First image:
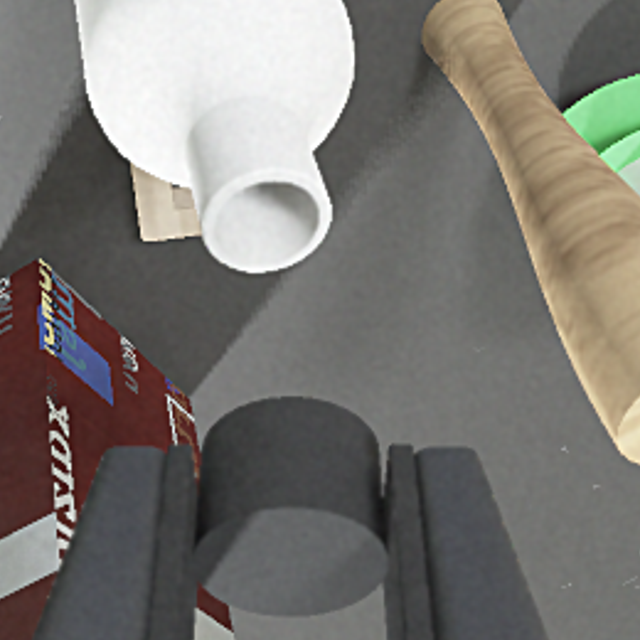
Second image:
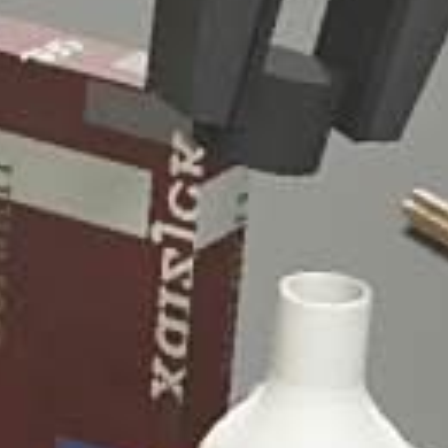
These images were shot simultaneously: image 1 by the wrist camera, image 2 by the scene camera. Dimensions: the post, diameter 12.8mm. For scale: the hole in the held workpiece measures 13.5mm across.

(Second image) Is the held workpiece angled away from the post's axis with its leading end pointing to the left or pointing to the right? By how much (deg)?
10° left

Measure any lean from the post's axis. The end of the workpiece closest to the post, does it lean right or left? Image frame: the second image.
It leans left.
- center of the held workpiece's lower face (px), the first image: (290, 454)
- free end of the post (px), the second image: (325, 288)

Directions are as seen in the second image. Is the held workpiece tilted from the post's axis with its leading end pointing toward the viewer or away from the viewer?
toward

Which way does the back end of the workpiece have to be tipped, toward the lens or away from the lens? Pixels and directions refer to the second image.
Toward the lens
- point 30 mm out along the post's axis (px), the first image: (340, 469)
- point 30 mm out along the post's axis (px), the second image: (347, 79)
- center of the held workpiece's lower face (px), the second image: (254, 153)

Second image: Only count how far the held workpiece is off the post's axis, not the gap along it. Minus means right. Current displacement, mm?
12 mm
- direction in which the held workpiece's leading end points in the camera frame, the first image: [0.00, -0.71, 0.70]
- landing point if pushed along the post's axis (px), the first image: (267, 367)
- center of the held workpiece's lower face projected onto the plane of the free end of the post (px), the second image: (246, 236)
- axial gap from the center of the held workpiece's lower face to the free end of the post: 12 mm
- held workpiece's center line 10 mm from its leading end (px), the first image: (290, 534)

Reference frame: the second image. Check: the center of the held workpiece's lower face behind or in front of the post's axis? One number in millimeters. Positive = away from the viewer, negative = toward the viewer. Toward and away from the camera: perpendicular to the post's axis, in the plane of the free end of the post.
17

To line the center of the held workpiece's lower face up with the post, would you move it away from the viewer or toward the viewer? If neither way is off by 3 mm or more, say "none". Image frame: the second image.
toward
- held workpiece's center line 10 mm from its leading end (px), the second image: (274, 85)
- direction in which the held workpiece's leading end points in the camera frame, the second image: [-0.24, 0.91, 0.34]
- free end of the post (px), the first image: (267, 224)

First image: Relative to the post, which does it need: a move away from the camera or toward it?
toward

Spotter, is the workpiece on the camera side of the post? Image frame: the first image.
No
